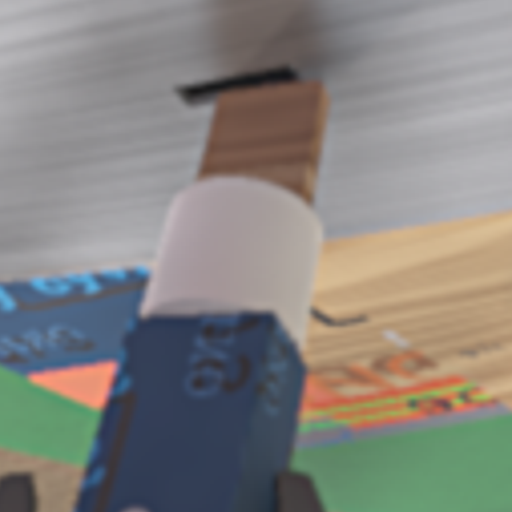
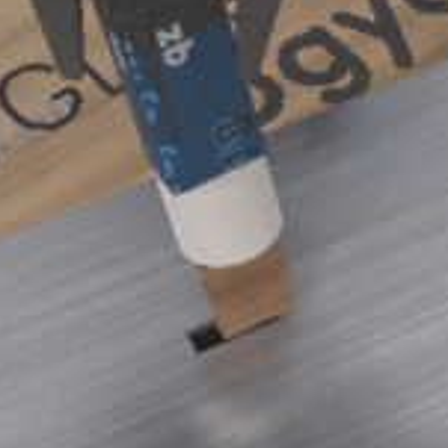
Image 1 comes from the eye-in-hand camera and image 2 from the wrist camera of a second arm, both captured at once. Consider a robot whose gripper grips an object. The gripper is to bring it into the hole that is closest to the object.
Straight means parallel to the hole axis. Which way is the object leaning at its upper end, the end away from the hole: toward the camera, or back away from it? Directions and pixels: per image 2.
Back away from it
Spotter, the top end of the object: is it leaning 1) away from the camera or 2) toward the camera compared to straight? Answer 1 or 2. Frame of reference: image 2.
1
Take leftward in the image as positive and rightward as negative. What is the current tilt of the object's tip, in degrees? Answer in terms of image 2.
-9°
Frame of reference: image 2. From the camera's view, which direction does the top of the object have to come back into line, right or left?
Right
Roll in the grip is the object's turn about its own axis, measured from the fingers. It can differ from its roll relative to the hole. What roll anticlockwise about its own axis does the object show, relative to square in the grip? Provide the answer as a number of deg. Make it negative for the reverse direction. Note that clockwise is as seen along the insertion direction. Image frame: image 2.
24
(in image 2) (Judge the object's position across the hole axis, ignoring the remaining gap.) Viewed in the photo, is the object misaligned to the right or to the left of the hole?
Right
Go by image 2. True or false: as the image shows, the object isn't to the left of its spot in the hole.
True
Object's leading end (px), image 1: [274, 94]
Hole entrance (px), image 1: [238, 86]
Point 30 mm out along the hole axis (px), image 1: [231, 328]
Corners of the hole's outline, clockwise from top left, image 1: [180, 89], [287, 68], [297, 83], [191, 103]
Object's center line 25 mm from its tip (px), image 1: [236, 269]
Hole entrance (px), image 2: [233, 325]
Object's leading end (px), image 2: [258, 317]
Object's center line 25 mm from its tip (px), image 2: [221, 202]
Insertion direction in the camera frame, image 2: [0.06, 0.63, 0.78]
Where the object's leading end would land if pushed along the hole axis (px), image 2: [258, 321]
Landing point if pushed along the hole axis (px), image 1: [274, 86]
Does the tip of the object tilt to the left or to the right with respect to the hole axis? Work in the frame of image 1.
Right
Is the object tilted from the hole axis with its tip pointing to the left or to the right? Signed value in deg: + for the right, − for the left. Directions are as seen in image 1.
9
